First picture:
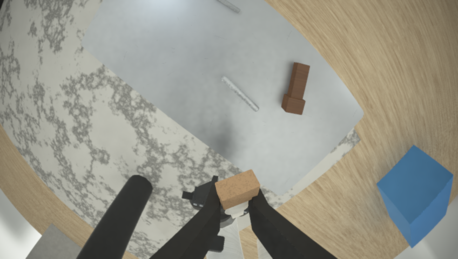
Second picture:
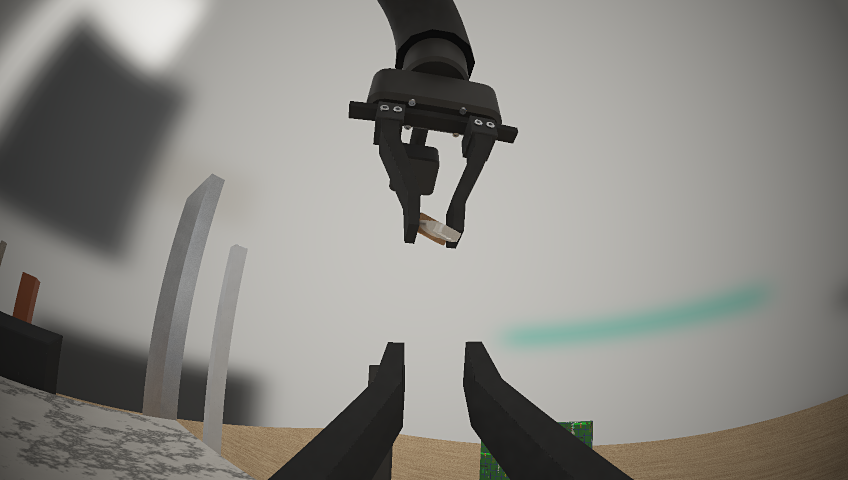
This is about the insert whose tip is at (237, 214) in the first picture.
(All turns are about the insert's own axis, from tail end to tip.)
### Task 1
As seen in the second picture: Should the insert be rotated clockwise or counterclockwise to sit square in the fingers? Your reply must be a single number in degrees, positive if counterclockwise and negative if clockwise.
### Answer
+21.4
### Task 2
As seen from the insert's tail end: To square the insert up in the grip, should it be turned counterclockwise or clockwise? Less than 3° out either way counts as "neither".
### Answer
clockwise
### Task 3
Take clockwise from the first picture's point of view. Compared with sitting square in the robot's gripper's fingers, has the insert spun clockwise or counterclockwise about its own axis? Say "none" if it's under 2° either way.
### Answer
counterclockwise
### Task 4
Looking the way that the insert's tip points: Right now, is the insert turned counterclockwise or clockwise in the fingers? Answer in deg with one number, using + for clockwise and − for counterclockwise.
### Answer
-21.4
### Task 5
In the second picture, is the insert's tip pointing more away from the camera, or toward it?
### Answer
toward
